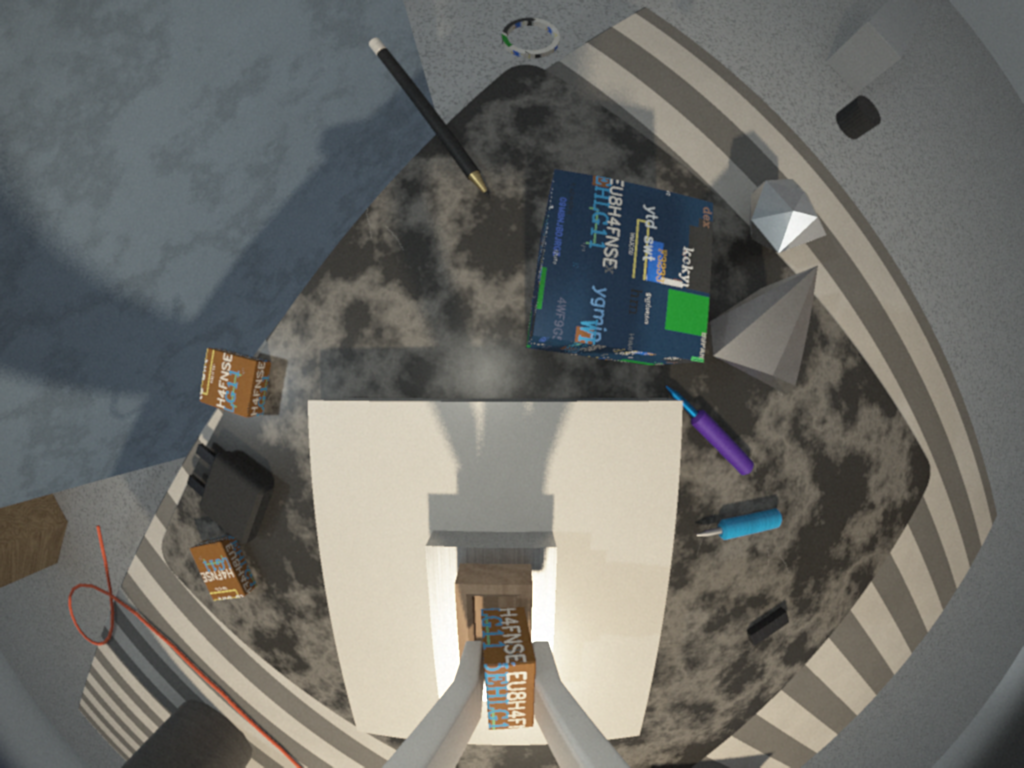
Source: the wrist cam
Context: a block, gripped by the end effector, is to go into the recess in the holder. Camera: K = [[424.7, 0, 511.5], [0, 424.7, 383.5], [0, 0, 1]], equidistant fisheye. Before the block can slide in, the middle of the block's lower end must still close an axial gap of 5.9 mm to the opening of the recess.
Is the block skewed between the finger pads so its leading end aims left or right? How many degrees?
Left, 6°
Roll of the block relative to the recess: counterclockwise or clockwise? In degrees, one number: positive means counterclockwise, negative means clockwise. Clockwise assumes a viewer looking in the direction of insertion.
1
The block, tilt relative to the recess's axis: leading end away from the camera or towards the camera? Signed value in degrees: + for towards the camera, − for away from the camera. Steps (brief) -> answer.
Leading end at (503, 642)
20 mm back along its center line: (508, 679)
If it were straight, that would be at (502, 675)
The difference has a component of 3.9 px away from the camera
At about 2.07 px/mm, that's 3.9 / 2.07 = 1.9 mm
Its rear end leans asin(1.9 / 20) = 5° that way, so its leading end points towards the camera
Answer: 5
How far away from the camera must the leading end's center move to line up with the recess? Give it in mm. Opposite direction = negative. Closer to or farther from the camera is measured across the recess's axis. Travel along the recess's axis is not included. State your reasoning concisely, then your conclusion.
Leading end at (503, 642), recess at (494, 637)
Gap along the axis ≈ 5.9 mm
Pushed straight in, it lands at (503, 633)
Its miss has a component of 3.7 px towards the camera
Scale that way ≈ 1.98 px/mm
Offset = 3.7 / 1.98 = 1.9 mm
Answer: 1.9
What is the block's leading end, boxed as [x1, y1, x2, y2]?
[482, 607, 522, 673]
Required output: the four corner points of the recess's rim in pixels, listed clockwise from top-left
(471, 598), (516, 599), (515, 671), (474, 670)
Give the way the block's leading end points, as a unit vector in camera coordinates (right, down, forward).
[-0.10, -0.13, 0.99]
